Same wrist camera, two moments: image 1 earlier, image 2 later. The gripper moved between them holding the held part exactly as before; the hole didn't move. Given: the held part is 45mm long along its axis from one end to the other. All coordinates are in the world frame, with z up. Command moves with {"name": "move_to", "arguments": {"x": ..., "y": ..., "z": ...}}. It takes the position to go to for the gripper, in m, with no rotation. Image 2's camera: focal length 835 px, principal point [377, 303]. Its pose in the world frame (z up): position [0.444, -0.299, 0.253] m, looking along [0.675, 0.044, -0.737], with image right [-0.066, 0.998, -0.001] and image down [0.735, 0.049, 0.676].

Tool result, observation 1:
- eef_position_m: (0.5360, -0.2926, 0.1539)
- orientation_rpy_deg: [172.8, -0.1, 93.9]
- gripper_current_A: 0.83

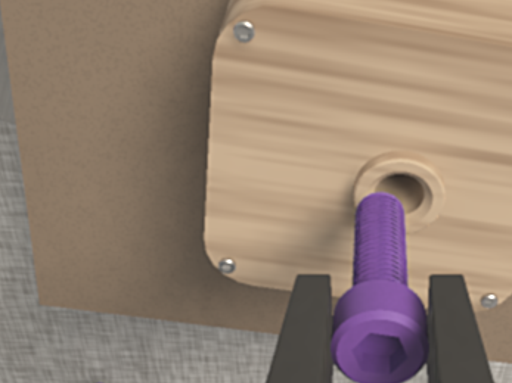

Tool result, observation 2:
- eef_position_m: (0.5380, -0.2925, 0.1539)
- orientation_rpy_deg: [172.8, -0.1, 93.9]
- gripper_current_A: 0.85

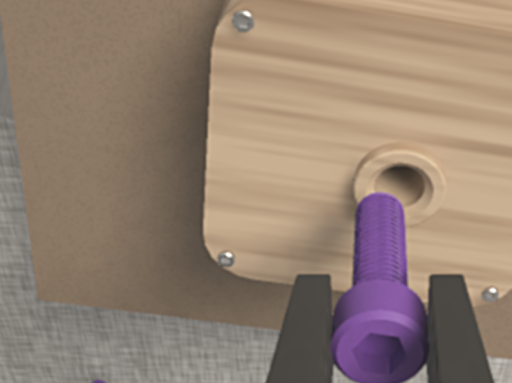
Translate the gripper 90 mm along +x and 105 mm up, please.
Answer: {"name": "move_to", "arguments": {"x": 0.6280, "y": -0.2925, "z": 0.2589}}

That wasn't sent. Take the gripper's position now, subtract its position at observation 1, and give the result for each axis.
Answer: (0.0020, 0.0001, 0.0000)

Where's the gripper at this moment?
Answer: (0.5380, -0.2925, 0.1539)
